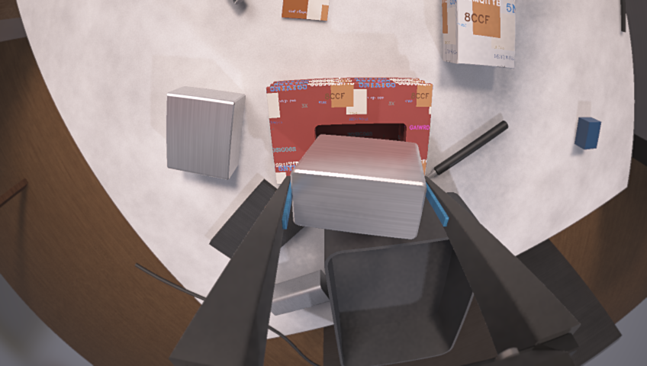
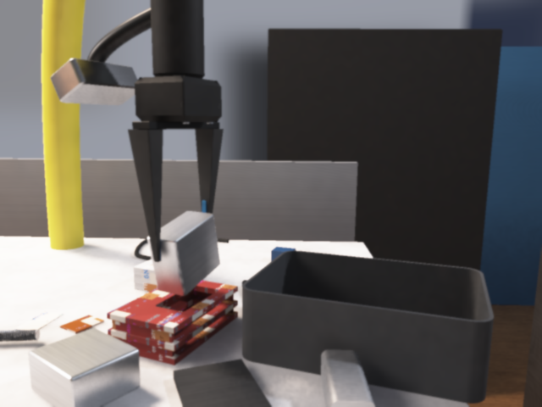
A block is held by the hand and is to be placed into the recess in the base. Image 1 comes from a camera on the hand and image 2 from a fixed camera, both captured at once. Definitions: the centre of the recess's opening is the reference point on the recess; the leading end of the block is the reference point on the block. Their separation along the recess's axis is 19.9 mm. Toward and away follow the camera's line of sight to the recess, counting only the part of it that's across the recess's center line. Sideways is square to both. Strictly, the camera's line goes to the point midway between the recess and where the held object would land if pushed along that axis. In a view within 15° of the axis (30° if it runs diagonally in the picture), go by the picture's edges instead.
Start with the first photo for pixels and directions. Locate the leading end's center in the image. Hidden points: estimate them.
[366, 161]
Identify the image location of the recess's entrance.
[361, 146]
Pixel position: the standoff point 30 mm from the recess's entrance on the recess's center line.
[367, 164]
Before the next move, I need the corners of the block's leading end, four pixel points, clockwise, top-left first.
[319, 135], [416, 143], [410, 187], [319, 177]
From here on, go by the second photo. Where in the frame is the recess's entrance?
[188, 297]
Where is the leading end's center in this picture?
[190, 276]
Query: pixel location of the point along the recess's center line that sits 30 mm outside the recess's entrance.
[187, 266]
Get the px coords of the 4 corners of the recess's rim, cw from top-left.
[153, 306], [192, 284], [219, 289], [183, 312]
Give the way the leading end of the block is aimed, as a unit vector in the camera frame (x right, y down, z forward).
[0.09, 0.92, 0.38]
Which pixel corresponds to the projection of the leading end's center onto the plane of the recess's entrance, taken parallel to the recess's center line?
[191, 297]
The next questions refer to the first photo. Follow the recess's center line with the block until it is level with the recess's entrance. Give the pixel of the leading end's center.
[362, 149]
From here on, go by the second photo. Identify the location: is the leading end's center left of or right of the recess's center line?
Right
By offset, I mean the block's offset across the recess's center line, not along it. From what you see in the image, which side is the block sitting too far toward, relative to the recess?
The right
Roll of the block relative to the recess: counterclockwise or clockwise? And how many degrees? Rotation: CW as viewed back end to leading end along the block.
2 degrees clockwise
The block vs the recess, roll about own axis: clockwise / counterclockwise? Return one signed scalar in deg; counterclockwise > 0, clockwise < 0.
-2
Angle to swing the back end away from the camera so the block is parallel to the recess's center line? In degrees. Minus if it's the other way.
+11
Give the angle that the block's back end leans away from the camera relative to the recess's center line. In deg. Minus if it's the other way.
-11
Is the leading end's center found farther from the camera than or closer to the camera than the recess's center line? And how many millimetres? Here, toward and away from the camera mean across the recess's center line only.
0.9 mm closer
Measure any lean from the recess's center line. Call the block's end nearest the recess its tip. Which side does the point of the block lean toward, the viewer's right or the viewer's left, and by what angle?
The viewer's right, 7°
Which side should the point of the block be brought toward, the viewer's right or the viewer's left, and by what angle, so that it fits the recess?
The viewer's left, 7°
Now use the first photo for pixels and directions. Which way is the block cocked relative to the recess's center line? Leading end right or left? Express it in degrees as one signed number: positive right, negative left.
+12
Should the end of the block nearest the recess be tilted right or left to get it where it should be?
left
